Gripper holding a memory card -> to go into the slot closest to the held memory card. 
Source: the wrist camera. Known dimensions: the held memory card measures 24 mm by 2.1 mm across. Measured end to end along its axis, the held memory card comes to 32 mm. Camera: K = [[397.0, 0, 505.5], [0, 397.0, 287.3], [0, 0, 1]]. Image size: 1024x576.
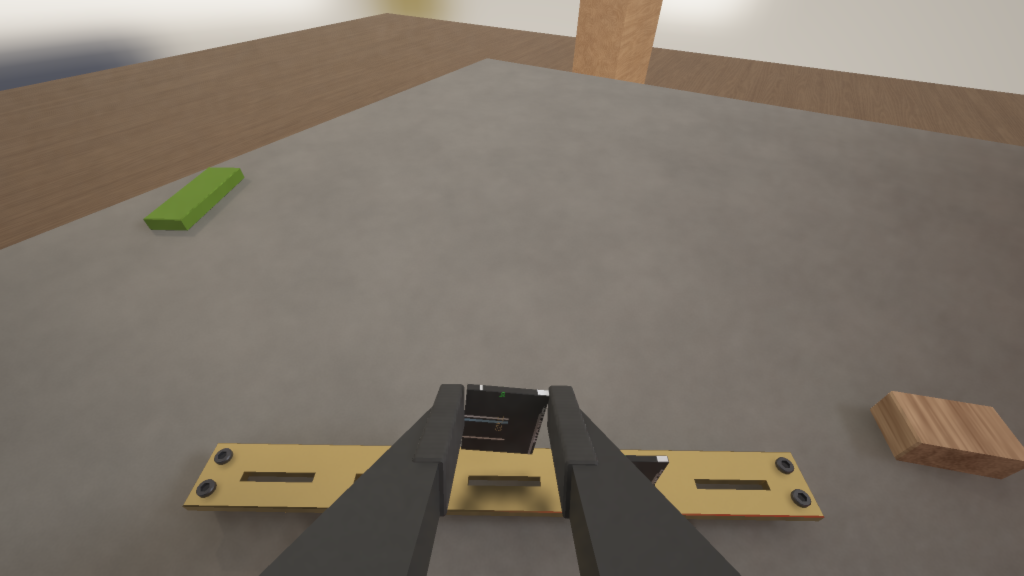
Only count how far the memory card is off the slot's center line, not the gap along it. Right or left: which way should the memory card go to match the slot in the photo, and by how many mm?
Right, 3 mm

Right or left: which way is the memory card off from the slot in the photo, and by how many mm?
Left, 3 mm

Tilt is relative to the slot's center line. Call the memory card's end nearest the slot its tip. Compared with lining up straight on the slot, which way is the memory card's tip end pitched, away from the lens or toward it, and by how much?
Toward the lens, 5°

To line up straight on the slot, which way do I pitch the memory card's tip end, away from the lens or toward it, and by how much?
Away from the lens, 5°

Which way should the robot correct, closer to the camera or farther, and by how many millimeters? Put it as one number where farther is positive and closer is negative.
-6 mm

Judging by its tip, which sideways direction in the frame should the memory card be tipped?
Right

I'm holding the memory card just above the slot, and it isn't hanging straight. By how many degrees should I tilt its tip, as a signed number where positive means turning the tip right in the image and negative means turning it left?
7°

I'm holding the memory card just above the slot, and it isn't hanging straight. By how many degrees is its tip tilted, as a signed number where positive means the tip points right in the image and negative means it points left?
-7°
